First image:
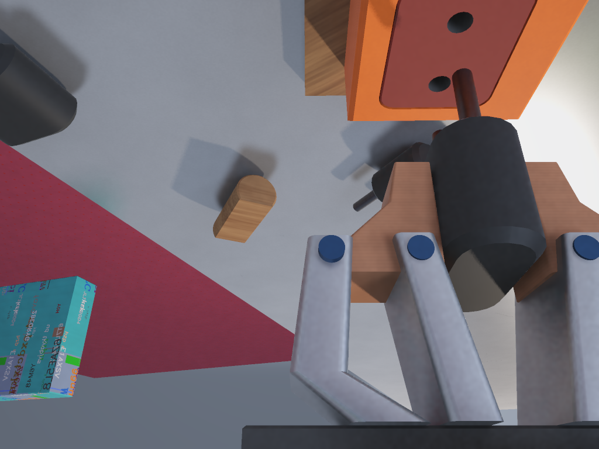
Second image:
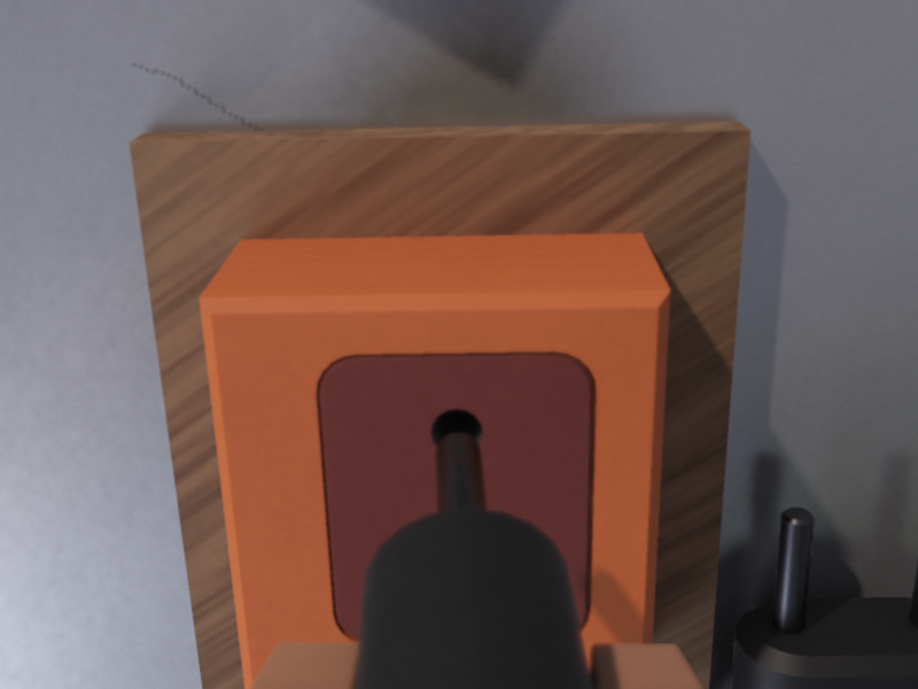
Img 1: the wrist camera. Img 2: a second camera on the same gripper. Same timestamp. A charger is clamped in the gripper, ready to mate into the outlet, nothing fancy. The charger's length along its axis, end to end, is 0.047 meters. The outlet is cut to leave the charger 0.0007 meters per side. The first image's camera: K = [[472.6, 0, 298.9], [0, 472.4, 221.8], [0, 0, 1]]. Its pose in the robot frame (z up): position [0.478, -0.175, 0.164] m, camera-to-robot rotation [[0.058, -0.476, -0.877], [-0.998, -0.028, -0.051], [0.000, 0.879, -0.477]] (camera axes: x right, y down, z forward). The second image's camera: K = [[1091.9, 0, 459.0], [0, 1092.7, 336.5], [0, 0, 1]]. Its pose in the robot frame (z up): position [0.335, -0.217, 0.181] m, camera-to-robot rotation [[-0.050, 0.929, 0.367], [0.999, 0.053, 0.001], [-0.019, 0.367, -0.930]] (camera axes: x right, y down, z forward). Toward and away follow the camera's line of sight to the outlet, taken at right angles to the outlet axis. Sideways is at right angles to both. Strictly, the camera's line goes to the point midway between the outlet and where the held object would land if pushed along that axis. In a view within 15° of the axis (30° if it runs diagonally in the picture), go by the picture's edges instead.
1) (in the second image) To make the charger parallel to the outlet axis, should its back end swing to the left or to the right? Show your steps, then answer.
Leading end at (458, 529)
20 mm back along its center line: (467, 669)
If it were straight, that would be at (454, 655)
The difference has a component of 13.9 px to the right
At about 11.82 px/mm, that's 13.9 / 11.82 = 1.2 mm
Its back end leans asin(1.2 / 20) = 3° that way, so its leading end points to the left
Final answer: Left
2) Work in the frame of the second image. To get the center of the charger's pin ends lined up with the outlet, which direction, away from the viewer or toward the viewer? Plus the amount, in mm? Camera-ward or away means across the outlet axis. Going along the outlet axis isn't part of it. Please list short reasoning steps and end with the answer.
The second image: leading end at (458, 529), outlet at (458, 508)
The first image: leading end at (450, 106), outlet at (449, 55)
Let g be the gap along the axis, d the offset away from the second image's camera, and s the offset to the right in the second image
s ≈ 0.1 mm
In the second image it looks 2.2 mm out along the axis: 0.51 g + 0.86 d = 2.2
In the first image it looks 11.4 mm out along the axis: 0.7 g - 0.64 d - 0.32 s = 11.4
Solving: g = 12.1 mm, d = -4.6 mm
Final answer: 4.6 mm away
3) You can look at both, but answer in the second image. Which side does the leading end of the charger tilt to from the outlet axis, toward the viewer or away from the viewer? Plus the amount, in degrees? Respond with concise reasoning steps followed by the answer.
Leading end at (458, 529)
20 mm back along its center line: (467, 669)
If it were straight, that would be at (454, 655)
The difference has a component of 14.4 px away from the viewer
At about 9.7 px/mm, that's 14.4 / 9.7 = 1.5 mm
Its back end leans asin(1.5 / 20) = 4° that way, so its leading end points toward the viewer
Final answer: 4° toward
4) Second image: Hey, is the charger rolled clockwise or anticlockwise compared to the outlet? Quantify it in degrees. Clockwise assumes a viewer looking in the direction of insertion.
1° clockwise
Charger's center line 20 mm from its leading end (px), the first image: (461, 171)
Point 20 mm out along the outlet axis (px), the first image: (462, 118)
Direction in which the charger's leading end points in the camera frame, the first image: [0.06, -0.84, 0.54]
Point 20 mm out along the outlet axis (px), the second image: (454, 614)
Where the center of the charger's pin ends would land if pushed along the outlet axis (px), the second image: (460, 471)
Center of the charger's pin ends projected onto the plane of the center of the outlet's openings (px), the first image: (443, 70)
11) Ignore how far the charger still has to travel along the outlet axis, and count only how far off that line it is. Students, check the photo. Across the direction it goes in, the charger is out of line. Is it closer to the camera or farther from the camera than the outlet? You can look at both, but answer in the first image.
Farther
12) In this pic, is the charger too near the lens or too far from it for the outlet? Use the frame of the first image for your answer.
Too far
